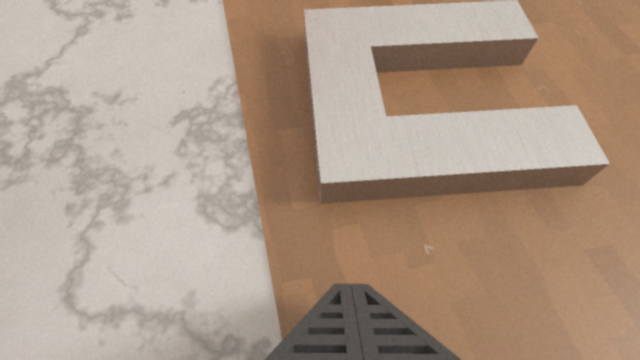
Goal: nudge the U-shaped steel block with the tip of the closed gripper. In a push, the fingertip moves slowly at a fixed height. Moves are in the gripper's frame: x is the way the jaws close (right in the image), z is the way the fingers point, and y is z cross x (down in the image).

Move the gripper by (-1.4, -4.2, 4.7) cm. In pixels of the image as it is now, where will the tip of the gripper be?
(308, 139)

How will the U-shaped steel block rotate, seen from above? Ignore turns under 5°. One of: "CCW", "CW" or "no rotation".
CW

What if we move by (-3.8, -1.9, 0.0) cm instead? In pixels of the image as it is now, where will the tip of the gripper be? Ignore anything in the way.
(222, 249)
